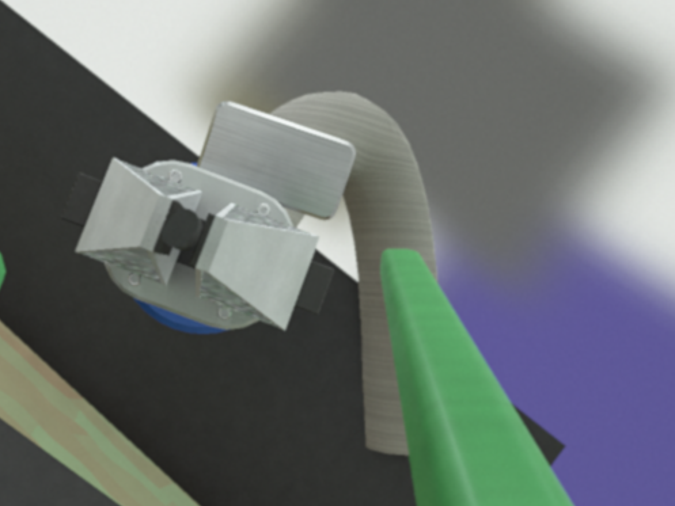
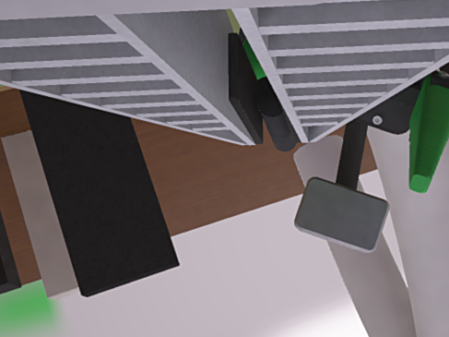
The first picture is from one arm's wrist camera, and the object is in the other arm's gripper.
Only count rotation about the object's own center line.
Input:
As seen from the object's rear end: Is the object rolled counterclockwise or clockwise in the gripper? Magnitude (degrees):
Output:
Counterclockwise, 19°

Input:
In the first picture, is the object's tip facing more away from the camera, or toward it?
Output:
Toward
